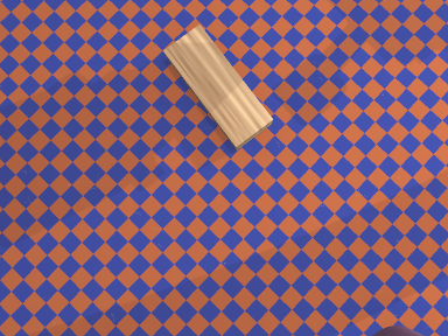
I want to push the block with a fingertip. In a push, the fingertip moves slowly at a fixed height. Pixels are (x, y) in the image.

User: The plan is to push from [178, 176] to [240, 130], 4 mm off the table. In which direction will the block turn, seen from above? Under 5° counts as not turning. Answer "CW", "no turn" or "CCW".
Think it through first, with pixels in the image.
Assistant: In the image, it goes mostly right.
The center of mass is at [218, 88].
The push's line passes below the center of mass.
Pushing right, below the center of mass, turns it counterclockwise.
Answer: CCW
